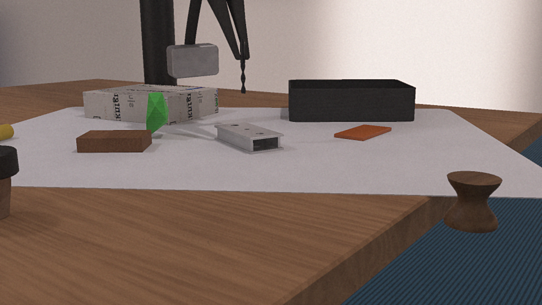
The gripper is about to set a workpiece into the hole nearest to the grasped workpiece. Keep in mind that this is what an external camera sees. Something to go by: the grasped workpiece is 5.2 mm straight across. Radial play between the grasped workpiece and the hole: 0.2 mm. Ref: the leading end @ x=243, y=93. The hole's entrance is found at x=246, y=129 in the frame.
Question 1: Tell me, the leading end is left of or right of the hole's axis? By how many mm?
2.9 mm left
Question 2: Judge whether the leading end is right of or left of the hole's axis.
left
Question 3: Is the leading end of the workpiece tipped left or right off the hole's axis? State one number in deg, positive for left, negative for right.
0.0
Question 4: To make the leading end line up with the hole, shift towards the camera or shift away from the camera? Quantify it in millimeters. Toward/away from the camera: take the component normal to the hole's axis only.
Can't tell exactly from this view: somewhere between 13.0 mm towards and 11.0 mm away. A closer look or another angle would help.
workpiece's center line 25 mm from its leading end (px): x=242, y=69
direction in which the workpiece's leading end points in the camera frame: [0.01, 0.97, 0.23]
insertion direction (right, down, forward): [0.01, 0.97, 0.23]
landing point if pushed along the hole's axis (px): x=244, y=128
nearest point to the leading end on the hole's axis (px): x=246, y=93
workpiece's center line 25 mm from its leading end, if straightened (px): x=242, y=69
